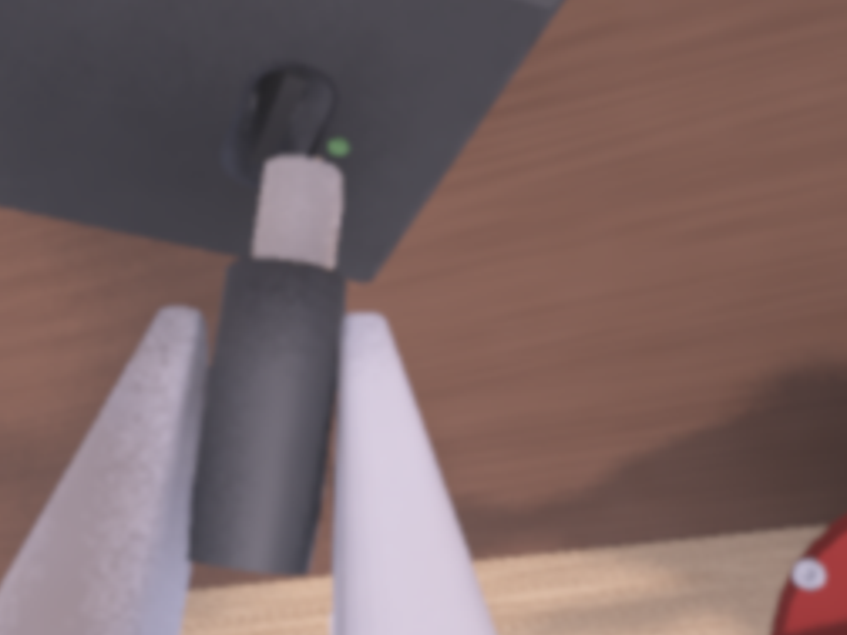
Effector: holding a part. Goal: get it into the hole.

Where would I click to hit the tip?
(305, 188)

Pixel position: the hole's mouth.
(277, 130)

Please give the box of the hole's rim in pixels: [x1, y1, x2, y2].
[227, 67, 331, 183]

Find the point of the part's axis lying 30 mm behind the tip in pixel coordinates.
(265, 474)

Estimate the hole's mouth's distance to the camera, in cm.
10.5 cm

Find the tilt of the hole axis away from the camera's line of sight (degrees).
48.0 deg

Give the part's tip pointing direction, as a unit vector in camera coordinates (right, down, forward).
[0.13, -0.97, 0.22]

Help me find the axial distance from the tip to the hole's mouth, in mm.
5 mm

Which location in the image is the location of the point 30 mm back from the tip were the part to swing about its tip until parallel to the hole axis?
(290, 453)

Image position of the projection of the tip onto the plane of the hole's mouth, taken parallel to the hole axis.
(307, 148)

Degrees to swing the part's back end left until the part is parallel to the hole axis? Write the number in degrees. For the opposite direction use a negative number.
-4.1

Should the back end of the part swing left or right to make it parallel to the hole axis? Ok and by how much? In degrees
right, 4.1 deg

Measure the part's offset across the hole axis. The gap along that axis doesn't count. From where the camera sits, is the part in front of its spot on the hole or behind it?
behind

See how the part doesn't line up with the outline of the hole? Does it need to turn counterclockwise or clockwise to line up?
clockwise

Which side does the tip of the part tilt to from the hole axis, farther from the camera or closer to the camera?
closer

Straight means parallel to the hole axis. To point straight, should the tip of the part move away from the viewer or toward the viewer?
away

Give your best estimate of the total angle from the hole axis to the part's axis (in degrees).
18.9 deg
